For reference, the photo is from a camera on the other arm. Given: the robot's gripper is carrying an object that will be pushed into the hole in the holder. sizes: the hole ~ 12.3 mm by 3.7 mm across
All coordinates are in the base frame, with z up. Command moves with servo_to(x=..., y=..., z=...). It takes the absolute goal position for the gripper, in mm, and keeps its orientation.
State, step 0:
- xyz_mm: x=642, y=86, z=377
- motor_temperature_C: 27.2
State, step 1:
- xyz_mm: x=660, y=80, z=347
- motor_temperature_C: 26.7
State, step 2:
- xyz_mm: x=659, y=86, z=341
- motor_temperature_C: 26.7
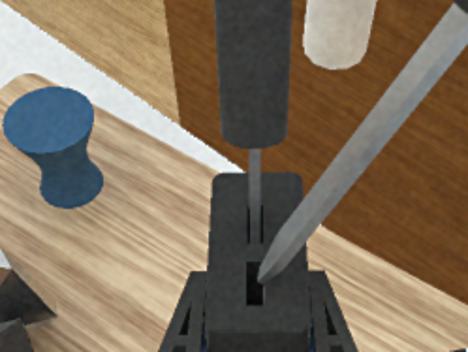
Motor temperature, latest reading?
26.7 C

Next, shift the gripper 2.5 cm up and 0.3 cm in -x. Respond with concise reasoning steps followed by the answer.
Now at x=659, y=86, z=341
Move by x=-3, y=0, z=25
x: 659 - 3 = 656
y: 86 + 0 = 86
z: 341 + 25 = 366
So: servo_to(x=656, y=86, z=366)
